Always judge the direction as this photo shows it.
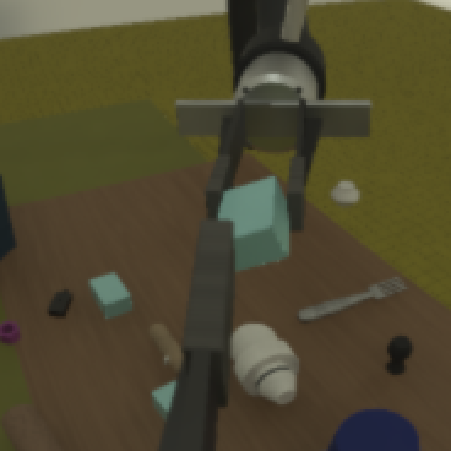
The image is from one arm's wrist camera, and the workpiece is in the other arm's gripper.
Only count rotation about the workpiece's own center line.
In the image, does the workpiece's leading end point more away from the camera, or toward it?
Toward

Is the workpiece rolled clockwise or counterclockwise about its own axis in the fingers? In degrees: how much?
Counterclockwise, 20°

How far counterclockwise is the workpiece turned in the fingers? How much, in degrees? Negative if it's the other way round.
+20
